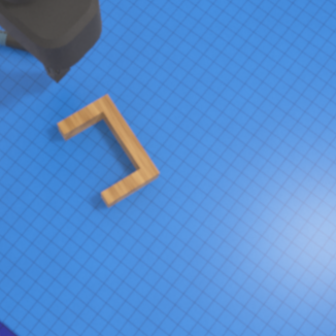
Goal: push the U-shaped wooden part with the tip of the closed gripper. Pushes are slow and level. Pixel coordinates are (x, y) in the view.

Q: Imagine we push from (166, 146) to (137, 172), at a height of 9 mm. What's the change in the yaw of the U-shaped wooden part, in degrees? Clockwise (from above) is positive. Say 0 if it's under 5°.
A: 22
